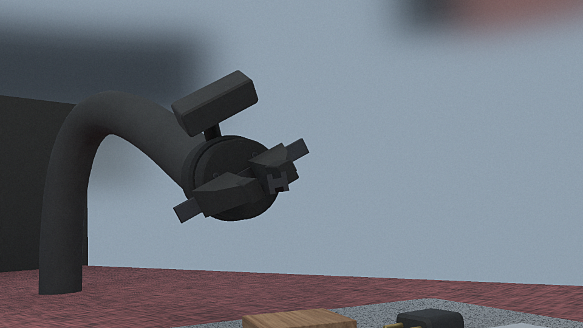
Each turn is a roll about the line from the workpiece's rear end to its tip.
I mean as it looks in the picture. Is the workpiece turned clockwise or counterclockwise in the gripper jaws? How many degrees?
clockwise, 18°
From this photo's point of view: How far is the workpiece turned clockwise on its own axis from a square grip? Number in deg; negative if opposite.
+18
